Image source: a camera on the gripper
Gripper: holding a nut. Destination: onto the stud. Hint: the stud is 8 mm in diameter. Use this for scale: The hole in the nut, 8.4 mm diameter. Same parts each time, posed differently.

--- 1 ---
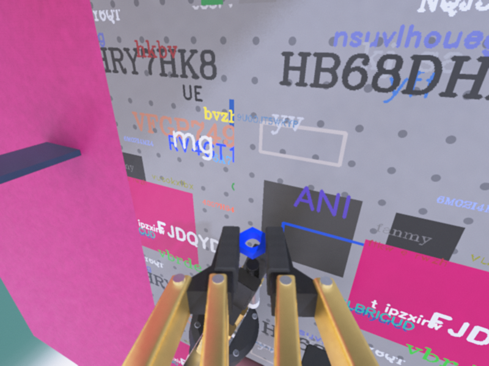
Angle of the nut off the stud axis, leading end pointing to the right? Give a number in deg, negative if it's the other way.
0
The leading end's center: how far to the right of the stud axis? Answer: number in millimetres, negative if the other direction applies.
0.1
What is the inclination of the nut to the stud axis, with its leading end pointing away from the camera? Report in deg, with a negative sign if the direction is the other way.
0

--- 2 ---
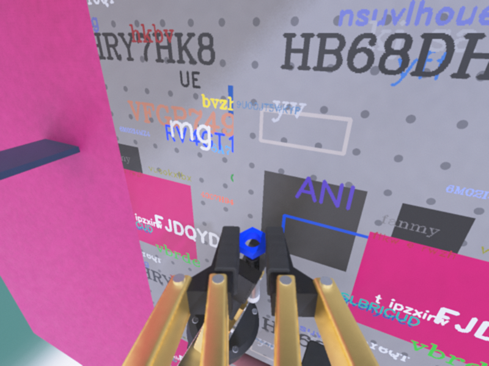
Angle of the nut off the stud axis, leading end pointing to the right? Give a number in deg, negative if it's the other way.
0
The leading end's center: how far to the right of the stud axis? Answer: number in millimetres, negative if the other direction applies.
0.0
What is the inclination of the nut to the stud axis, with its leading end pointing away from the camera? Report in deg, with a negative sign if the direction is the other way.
0

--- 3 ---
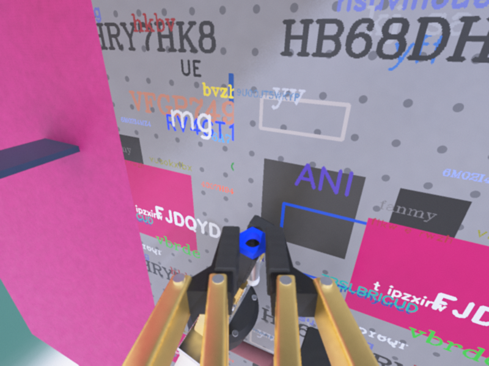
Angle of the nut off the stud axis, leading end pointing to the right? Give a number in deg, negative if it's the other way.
0
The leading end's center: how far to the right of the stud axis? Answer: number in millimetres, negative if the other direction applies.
-0.1
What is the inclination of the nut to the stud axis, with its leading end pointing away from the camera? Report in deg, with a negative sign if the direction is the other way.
0

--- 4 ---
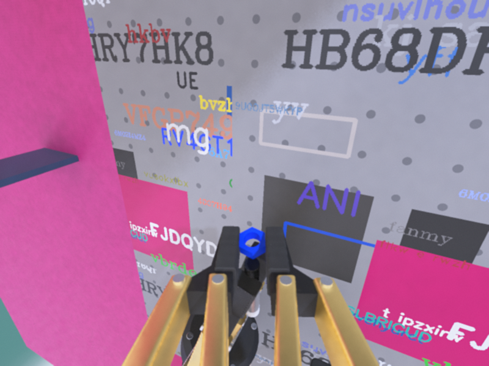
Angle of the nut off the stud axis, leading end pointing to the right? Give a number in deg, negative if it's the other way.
3
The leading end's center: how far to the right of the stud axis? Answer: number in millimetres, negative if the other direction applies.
0.6
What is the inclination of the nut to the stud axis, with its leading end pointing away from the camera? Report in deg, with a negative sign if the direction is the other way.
1

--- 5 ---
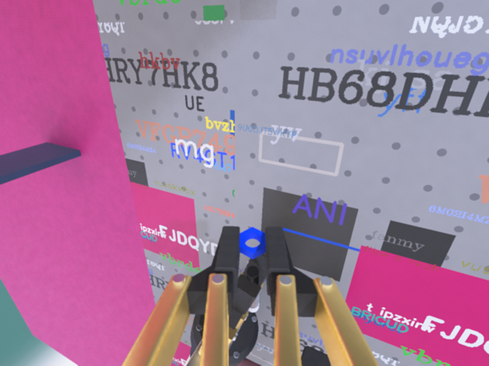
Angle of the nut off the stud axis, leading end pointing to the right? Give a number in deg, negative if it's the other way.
0
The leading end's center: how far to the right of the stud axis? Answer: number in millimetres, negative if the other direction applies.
0.0
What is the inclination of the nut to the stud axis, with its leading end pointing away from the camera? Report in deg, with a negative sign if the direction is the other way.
0

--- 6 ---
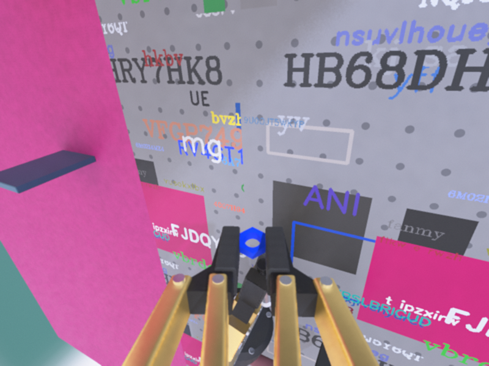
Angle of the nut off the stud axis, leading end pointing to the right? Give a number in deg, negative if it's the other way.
-4
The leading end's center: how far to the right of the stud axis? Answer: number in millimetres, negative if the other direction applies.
-4.8

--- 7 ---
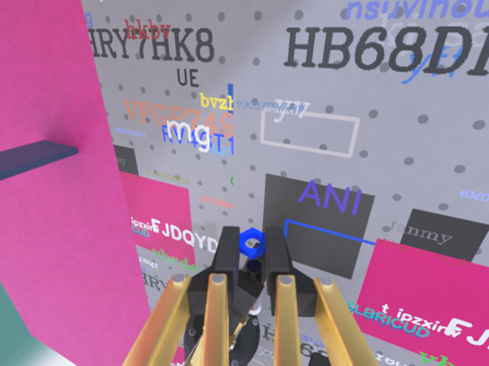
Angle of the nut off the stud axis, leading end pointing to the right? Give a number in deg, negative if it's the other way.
0
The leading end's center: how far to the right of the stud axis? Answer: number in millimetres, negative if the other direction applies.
-0.8
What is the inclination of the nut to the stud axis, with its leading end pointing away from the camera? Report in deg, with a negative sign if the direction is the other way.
4

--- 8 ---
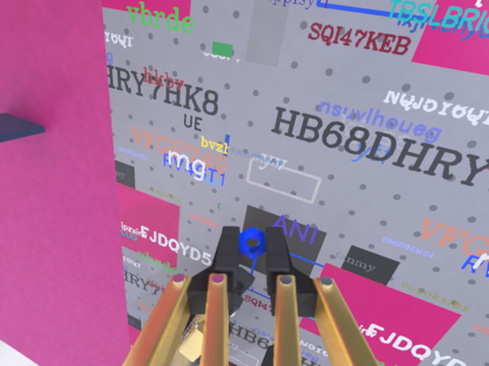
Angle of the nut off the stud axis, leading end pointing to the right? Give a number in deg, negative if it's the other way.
9
